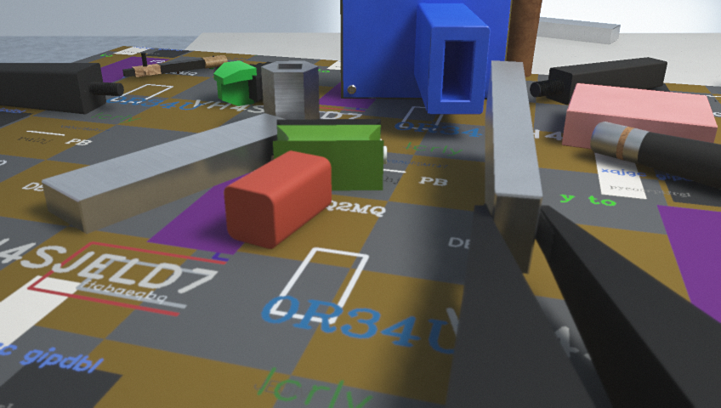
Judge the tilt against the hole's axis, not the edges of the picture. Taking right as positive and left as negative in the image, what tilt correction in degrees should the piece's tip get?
-10°
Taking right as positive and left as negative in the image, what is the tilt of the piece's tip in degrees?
10°
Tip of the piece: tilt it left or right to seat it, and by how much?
Left by 10°
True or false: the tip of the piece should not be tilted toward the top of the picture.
True
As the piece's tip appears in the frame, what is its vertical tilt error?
Tip tilted up
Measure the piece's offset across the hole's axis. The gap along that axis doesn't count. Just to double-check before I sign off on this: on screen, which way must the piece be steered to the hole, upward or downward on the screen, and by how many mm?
Upward, 3.2 mm
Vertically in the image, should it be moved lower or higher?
Higher
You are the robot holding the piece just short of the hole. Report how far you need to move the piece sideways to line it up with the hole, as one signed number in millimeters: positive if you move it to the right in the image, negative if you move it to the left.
-18.0 mm
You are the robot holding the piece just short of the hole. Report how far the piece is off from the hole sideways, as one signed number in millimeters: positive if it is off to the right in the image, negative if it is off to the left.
+18.0 mm
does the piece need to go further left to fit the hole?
yes
